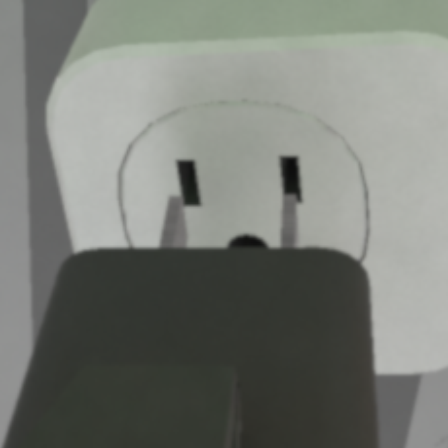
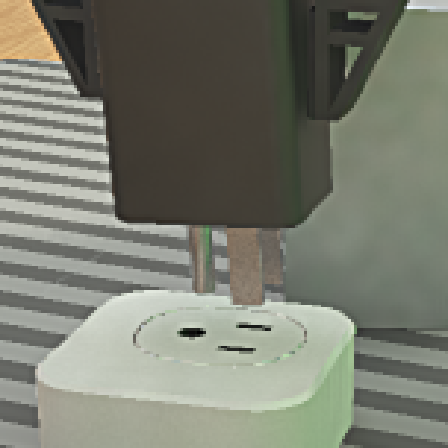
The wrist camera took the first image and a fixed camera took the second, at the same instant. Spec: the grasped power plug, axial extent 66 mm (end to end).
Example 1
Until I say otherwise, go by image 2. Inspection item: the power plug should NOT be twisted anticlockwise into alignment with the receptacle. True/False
False

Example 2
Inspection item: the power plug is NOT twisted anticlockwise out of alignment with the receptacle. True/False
True

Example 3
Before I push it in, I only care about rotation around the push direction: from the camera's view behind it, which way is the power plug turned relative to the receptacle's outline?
Clockwise

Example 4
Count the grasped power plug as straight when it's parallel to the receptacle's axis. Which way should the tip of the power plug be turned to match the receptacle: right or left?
Left

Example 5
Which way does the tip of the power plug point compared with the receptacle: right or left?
Right

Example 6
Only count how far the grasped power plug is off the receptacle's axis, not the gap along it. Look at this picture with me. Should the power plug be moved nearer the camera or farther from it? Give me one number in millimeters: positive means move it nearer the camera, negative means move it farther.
-1 mm

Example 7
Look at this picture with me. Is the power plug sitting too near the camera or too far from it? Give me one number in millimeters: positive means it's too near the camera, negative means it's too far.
+1 mm

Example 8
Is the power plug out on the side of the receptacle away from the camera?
No

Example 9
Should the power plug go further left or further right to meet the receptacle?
left
